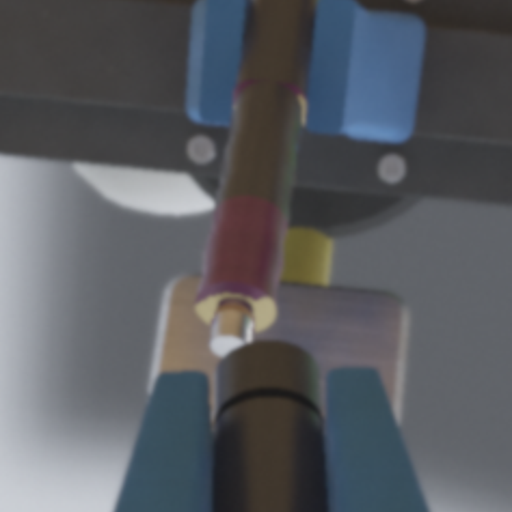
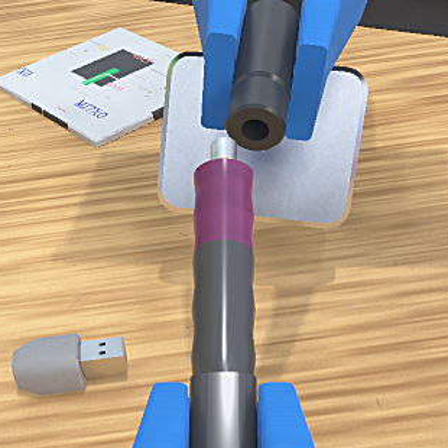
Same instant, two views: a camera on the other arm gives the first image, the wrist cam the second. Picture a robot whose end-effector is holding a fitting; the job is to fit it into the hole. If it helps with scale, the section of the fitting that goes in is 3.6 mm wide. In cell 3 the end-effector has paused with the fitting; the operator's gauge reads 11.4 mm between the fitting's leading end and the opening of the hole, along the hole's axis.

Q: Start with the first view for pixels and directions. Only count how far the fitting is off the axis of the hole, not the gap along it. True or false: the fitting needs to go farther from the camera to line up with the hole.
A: False
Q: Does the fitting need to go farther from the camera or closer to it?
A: Closer to the camera, by 7.8 mm.
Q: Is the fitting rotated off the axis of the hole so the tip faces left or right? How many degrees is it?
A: 7° left
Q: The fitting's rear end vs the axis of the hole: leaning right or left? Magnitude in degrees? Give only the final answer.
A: 7° right
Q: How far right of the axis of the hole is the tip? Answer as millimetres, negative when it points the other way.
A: -3.5
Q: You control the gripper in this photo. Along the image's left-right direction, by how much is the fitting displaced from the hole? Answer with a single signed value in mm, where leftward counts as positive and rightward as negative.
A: +3.5 mm
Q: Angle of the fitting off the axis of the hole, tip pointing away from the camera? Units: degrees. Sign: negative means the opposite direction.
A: 9
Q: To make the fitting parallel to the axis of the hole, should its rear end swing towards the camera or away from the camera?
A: away
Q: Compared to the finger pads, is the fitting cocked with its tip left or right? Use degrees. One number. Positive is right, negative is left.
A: 0
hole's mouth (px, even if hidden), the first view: [267, 374]
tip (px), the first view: [228, 347]
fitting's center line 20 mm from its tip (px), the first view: [254, 195]
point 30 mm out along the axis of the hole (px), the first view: [263, 163]
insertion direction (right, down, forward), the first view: [0.01, 0.75, -0.66]
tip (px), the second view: [223, 145]
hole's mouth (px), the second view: [255, 130]
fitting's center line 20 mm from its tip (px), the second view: [223, 282]
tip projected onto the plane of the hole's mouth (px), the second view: [234, 83]
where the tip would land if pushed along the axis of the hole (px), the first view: [228, 436]
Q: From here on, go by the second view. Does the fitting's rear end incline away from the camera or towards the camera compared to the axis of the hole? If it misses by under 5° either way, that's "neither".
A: away
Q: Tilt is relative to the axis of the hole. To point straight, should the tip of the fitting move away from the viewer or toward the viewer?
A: away
